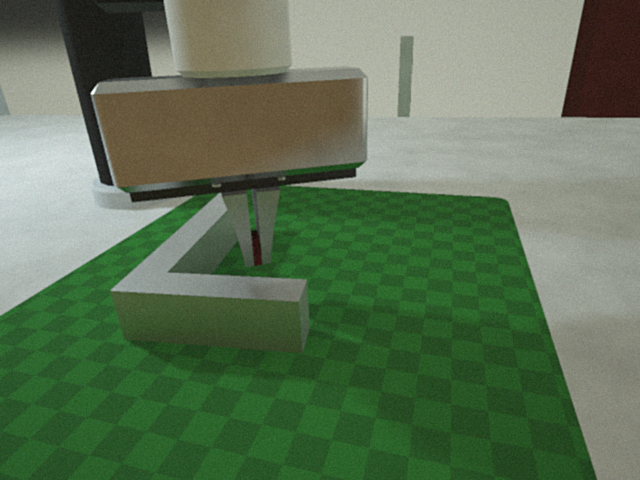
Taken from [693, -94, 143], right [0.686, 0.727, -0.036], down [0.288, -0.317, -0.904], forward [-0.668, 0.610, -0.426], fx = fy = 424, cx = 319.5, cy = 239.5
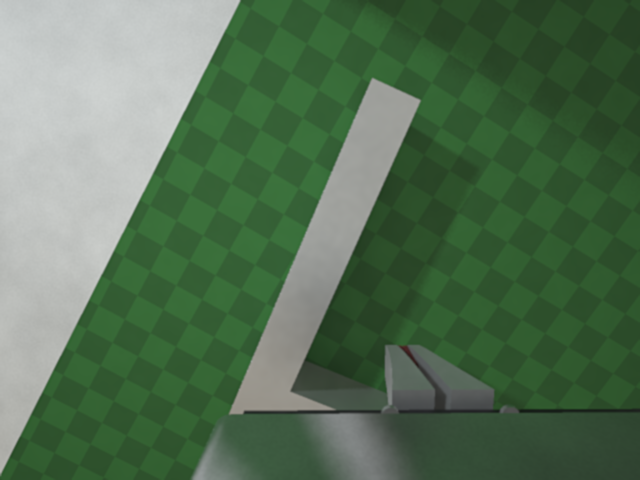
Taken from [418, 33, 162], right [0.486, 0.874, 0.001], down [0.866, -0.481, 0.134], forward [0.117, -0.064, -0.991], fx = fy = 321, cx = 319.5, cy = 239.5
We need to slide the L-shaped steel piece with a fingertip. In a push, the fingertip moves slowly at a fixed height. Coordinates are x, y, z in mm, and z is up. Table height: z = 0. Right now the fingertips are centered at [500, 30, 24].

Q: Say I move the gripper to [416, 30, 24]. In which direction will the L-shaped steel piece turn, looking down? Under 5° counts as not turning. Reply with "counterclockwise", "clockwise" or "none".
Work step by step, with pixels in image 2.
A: The push goes from [401, 359] to [309, 195].
In image 2, it goes mostly up.
The center of mass is at [332, 316]. Projected to the push's height, it's at [333, 323].
The push's line passes right of the center of mass.
Pushing up, right of the center of mass, turns it counterclockwise.
Answer: counterclockwise

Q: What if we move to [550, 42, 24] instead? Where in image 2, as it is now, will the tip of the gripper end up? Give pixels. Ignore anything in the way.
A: [471, 435]
